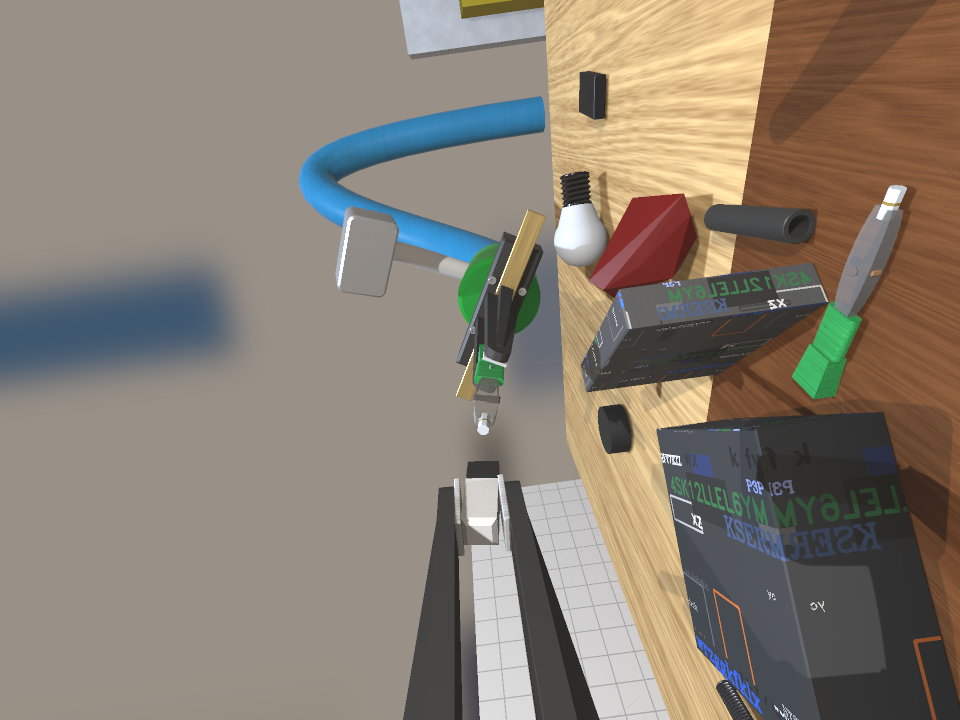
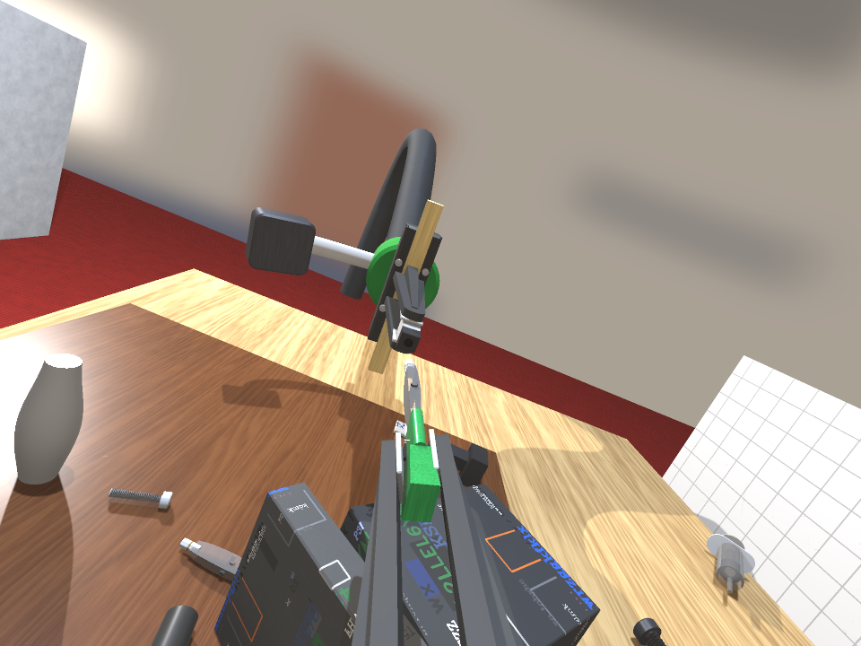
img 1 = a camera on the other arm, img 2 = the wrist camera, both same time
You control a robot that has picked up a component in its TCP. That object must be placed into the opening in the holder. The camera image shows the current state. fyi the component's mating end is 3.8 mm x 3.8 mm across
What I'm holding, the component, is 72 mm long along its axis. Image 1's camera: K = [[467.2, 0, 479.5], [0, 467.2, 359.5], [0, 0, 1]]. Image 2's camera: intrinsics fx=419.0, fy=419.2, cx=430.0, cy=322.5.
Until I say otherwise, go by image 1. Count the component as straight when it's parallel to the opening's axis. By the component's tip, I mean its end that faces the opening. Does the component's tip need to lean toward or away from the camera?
It needs to lean away from the camera.
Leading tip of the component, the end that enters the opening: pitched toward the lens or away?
Toward the lens
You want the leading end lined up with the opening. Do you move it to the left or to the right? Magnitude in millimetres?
1.5 mm right
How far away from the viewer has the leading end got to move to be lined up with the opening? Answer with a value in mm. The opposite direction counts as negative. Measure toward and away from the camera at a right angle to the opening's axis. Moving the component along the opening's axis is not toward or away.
-0.2
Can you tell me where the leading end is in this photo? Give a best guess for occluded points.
(483, 430)
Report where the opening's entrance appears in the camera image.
(484, 472)
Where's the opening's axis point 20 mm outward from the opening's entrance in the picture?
(487, 433)
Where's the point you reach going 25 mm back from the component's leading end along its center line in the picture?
(487, 396)
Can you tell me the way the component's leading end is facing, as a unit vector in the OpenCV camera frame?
[-0.06, 0.37, -0.93]
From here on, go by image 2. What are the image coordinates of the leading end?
(409, 363)
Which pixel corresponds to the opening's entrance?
(408, 342)
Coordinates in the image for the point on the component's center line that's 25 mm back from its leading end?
(412, 398)
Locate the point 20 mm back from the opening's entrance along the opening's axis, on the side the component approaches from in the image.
(408, 363)
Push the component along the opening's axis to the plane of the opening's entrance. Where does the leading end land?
(409, 340)
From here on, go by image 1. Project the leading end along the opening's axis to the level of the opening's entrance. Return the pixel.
(479, 472)
